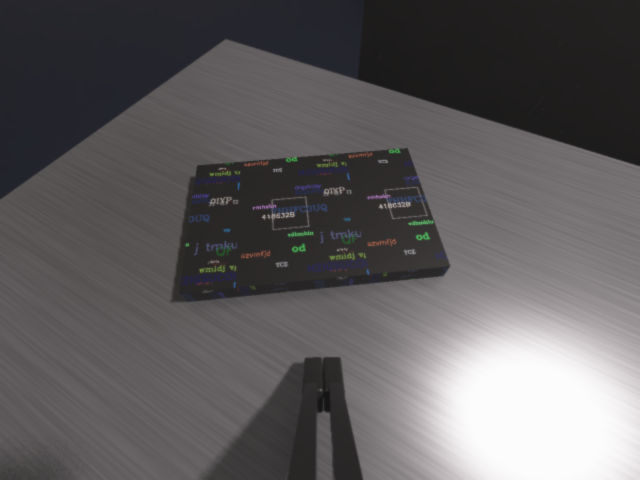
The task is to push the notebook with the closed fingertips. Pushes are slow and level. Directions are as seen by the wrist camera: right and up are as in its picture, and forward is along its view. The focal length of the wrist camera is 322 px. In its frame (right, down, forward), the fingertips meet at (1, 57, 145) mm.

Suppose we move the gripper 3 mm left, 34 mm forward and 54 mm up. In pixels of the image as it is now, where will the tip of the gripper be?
(317, 246)

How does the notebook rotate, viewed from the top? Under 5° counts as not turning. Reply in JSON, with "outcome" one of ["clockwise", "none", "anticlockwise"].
{"outcome": "none"}

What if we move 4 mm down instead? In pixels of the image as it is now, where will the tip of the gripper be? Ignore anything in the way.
(322, 375)

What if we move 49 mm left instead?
(213, 366)
